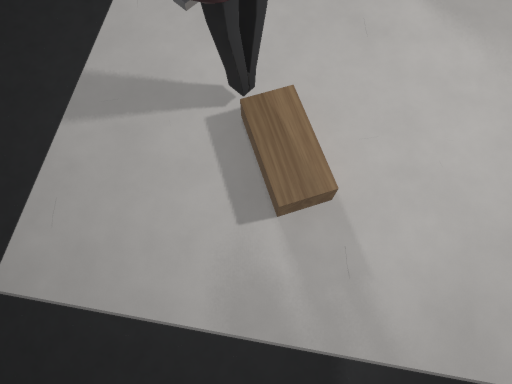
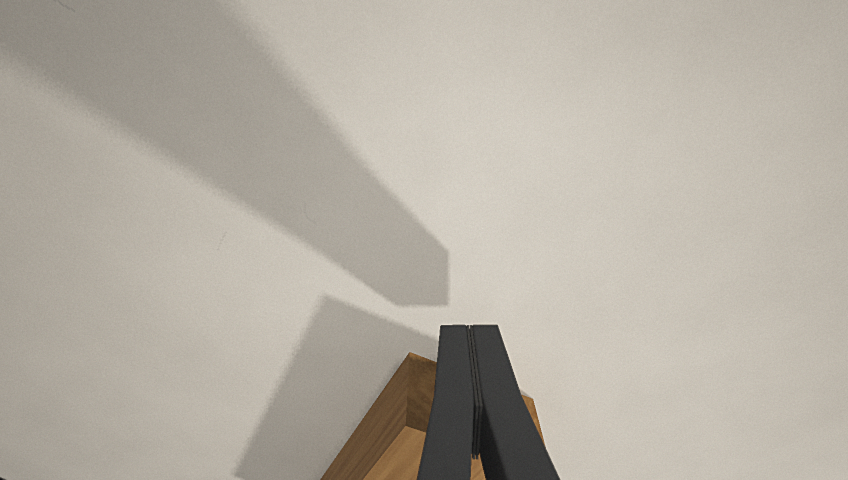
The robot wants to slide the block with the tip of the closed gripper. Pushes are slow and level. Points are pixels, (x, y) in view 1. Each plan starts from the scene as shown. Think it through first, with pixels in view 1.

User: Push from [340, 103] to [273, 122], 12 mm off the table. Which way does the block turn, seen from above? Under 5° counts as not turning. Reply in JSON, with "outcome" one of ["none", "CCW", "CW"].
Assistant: Center of mass: [285, 149]
Looking along the push, its line passes 31 mm right of the center of mass.
Pushing on the right turns it counterclockwise.
Answer: {"outcome": "CCW"}

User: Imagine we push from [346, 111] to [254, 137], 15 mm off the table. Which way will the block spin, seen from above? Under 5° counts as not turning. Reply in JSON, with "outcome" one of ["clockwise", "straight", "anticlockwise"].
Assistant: Center of mass: [285, 149]
Looking along the push, its line passes 19 mm right of the center of mass.
Pushing on the right turns it counterclockwise.
Answer: {"outcome": "anticlockwise"}

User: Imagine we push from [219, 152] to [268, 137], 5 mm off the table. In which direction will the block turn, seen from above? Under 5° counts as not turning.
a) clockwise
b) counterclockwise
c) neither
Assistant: Center of mass: [285, 149]
Looking along the push, its line passes 20 mm left of the center of mass.
Pushing on the left turns it clockwise.
Answer: a

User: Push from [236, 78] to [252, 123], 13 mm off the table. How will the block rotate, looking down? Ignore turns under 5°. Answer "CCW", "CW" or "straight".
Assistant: Center of mass: [285, 149]
Looking along the push, its line passes 20 mm right of the center of mass.
Pushing on the right turns it counterclockwise.
Answer: CCW

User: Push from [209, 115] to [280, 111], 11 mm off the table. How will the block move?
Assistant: Center of mass: [285, 149]
Looking along the push, its line passes 42 mm left of the center of mass.
Pushing on the left turns it clockwise.
Answer: It slides, and turns clockwise by about 35° (seen from above).

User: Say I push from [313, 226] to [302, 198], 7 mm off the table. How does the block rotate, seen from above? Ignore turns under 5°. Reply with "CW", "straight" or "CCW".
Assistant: Center of mass: [285, 149]
The line of the push goes through the center of mass.
That leaves almost no lever to turn it.
Answer: straight

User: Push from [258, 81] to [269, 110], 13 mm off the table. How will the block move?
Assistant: Center of mass: [285, 149]
The line of the push goes through the center of mass.
That leaves almost no lever to turn it.
Answer: It slides along with almost no turn.
